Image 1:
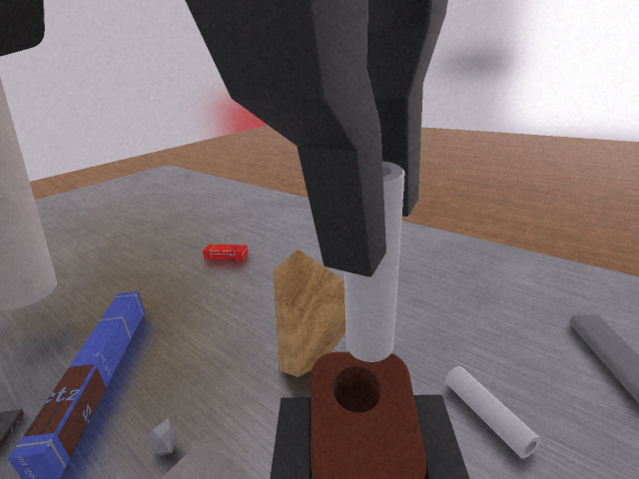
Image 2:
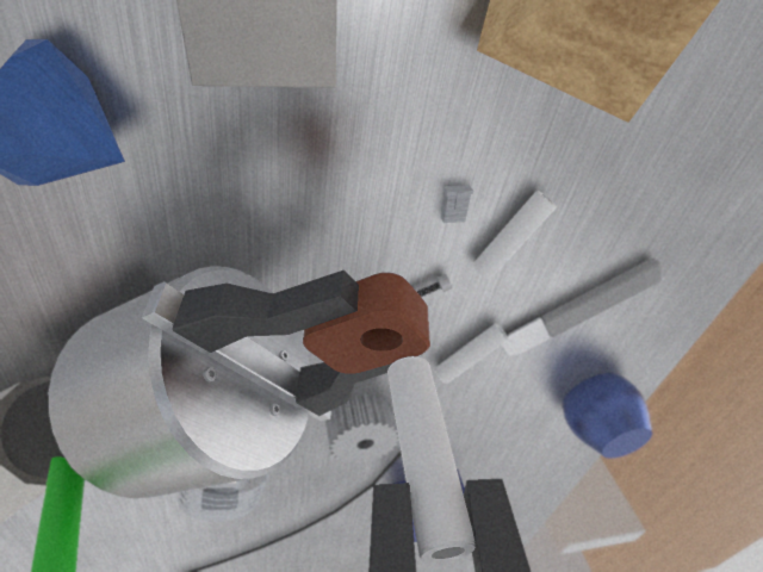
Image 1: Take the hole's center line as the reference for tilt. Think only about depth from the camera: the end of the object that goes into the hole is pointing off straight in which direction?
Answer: Toward the camera
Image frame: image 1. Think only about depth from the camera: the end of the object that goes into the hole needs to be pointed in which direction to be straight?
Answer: Away from the camera
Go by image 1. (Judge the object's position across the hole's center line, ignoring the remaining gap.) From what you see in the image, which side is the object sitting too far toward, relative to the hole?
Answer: The right
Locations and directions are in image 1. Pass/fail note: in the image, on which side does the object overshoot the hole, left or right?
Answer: Right
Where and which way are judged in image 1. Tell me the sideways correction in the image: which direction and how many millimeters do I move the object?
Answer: Left, 2.0 mm
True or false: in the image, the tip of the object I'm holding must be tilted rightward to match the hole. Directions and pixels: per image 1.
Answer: False
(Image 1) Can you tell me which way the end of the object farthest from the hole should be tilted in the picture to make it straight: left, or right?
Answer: Right
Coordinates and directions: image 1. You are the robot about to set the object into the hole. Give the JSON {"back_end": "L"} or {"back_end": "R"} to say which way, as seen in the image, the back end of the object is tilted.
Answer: {"back_end": "L"}
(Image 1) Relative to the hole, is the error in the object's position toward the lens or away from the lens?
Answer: Away from the lens
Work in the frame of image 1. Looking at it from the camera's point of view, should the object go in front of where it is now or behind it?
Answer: front
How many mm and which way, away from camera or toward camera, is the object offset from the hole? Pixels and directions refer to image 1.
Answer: 8.3 mm away from the camera.
